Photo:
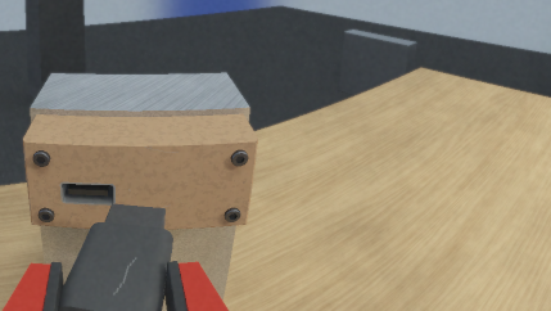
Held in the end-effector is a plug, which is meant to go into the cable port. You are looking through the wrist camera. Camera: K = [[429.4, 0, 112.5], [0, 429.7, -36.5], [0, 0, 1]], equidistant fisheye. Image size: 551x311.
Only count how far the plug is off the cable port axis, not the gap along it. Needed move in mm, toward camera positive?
-1.9 mm
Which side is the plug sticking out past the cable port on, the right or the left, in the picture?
right
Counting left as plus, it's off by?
-14.9 mm
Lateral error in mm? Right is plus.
14.9 mm
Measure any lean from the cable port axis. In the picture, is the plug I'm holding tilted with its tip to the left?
No
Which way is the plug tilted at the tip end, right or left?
Right
